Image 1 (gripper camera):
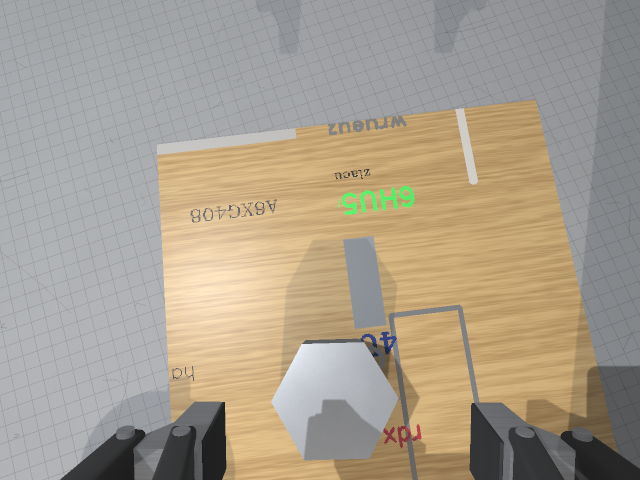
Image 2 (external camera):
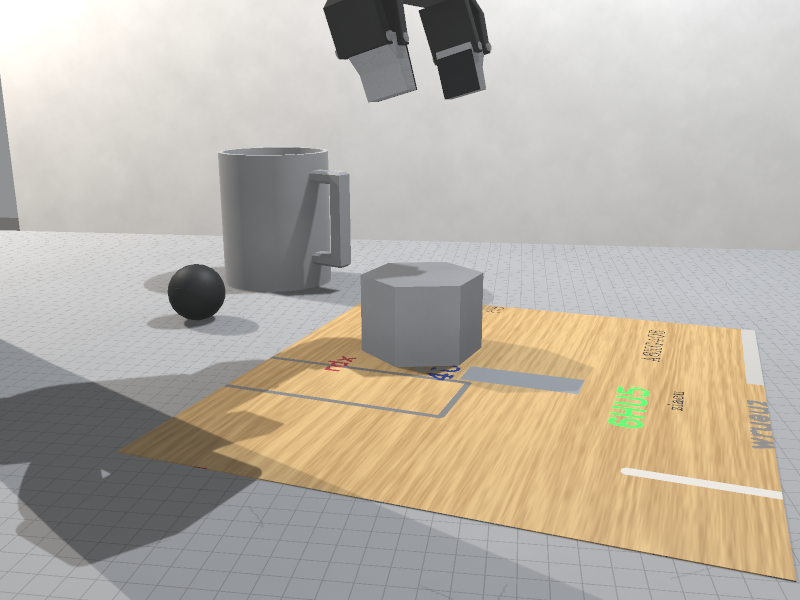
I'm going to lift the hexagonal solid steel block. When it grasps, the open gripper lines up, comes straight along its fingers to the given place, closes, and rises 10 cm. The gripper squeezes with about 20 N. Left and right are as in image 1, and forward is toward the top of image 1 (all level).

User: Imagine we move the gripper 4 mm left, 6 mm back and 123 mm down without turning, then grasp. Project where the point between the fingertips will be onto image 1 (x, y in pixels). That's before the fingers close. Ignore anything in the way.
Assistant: (331, 391)

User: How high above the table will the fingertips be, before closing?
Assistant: 20 mm

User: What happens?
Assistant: It's held firmly, and lifts cleanly.
